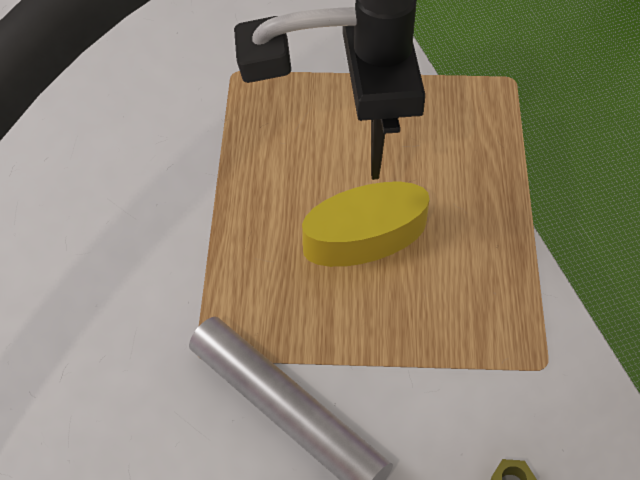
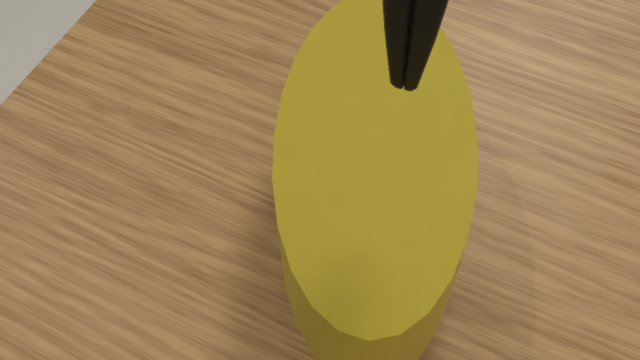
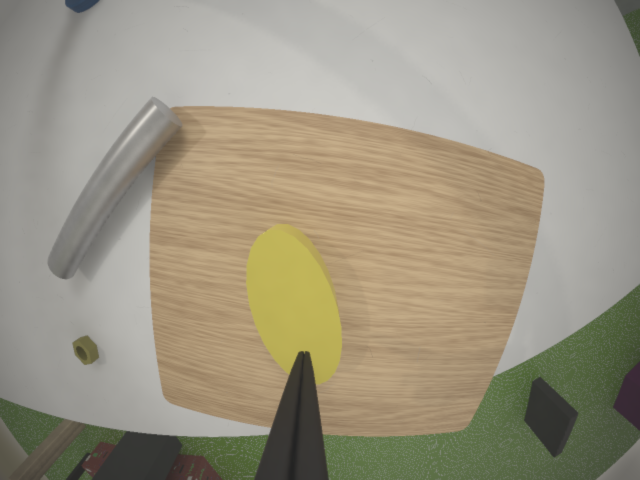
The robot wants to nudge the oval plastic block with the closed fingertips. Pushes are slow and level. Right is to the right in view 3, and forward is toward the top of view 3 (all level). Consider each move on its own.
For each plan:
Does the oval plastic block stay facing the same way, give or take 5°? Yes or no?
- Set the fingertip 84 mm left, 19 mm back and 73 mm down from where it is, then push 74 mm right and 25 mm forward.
Yes
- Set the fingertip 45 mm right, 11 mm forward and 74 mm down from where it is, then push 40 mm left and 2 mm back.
Yes
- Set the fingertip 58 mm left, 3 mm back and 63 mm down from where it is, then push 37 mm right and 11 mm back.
No
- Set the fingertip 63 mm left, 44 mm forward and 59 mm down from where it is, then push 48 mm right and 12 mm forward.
No
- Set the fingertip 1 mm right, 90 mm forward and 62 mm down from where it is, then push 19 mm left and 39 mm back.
No
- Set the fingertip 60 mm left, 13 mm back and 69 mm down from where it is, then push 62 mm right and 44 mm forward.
No
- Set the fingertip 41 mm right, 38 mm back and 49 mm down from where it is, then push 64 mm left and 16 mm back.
No
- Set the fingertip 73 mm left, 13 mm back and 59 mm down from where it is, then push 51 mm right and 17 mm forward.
Yes
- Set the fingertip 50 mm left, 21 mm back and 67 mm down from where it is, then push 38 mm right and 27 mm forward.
Yes
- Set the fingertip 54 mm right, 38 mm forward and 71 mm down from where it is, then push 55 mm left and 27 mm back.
Yes
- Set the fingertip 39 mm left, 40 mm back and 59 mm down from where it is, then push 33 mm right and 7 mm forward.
No
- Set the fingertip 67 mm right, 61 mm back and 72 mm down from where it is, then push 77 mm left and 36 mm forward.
No
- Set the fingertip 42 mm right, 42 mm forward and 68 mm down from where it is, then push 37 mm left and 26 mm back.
Yes
